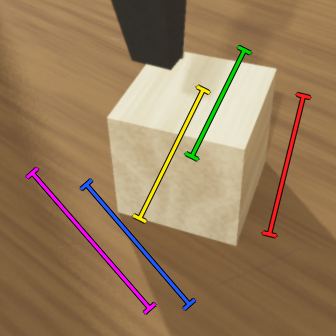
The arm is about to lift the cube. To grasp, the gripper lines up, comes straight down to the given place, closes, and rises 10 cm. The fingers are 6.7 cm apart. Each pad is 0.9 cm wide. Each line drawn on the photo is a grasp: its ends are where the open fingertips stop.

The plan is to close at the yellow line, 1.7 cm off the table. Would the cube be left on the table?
No
